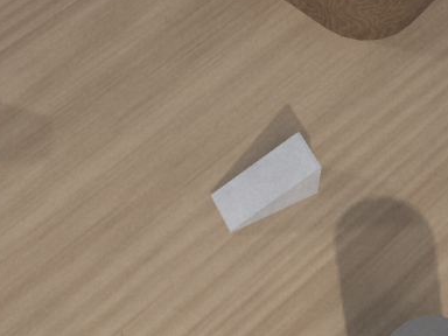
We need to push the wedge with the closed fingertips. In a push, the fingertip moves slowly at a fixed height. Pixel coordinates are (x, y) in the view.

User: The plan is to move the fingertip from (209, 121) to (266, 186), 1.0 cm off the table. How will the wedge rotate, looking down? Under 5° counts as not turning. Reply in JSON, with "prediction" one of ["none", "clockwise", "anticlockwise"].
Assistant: {"prediction": "anticlockwise"}
